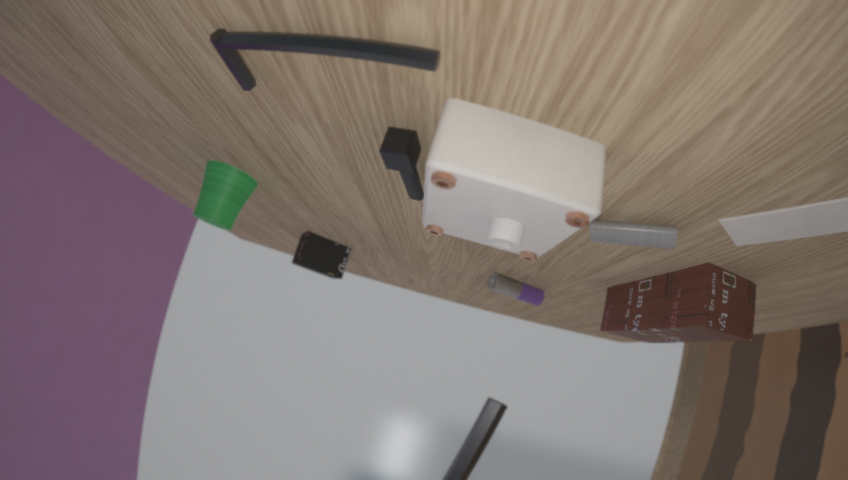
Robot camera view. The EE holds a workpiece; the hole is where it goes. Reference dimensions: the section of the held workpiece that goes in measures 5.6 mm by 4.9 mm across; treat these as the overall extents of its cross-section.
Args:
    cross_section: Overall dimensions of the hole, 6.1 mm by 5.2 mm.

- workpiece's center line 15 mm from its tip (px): (470, 452)
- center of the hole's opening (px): (503, 244)
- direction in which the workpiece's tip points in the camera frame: [0.46, -0.85, 0.24]

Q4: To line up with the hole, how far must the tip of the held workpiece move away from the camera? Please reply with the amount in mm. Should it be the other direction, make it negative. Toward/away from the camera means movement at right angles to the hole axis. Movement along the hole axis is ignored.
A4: 17.3

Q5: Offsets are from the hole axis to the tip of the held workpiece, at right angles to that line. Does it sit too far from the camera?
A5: No.

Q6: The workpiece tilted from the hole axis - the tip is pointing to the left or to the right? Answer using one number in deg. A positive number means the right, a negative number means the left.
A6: 11

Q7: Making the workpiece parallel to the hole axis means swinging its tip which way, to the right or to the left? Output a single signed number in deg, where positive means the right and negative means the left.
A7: -11

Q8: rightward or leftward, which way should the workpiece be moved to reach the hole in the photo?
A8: leftward

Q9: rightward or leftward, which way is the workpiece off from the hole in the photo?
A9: rightward
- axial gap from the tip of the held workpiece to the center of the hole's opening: 45.1 mm
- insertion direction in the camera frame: [0.27, -0.93, 0.25]
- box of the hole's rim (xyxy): [494, 241, 512, 248]
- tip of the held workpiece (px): (498, 401)
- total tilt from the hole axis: 12°
